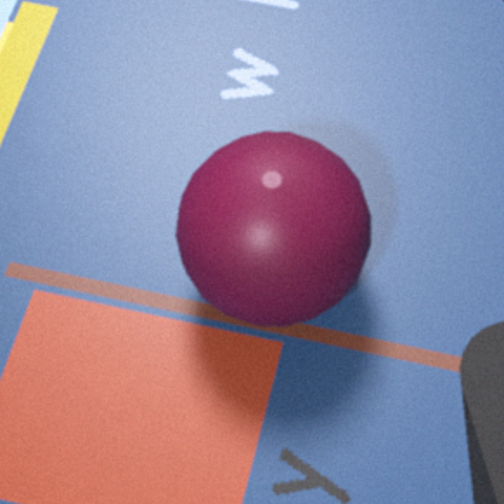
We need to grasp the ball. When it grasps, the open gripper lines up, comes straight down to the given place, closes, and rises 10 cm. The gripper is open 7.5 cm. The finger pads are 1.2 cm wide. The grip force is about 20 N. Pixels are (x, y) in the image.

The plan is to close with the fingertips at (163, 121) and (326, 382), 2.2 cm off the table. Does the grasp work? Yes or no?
Yes
